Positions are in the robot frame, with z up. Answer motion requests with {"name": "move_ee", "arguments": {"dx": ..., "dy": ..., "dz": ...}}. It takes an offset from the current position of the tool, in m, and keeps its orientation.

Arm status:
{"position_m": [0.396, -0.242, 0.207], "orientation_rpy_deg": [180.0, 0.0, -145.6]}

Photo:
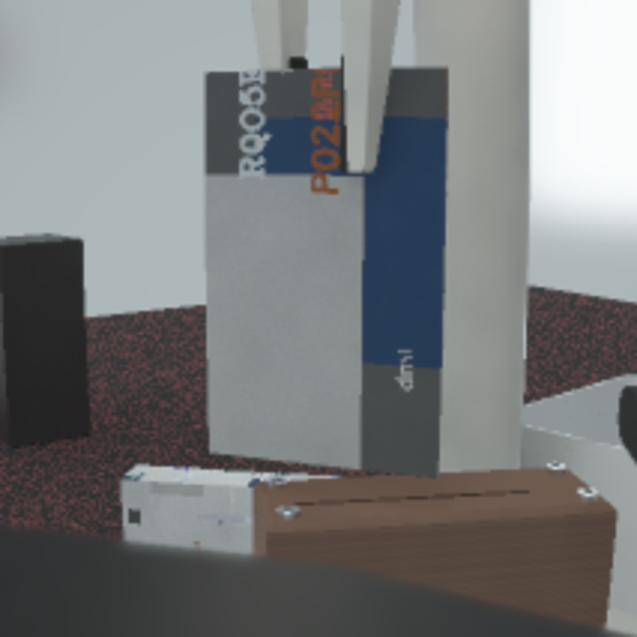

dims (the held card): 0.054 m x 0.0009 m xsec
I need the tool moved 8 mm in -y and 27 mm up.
{"name": "move_ee", "arguments": {"dx": 0.000, "dy": -0.008, "dz": 0.027}}
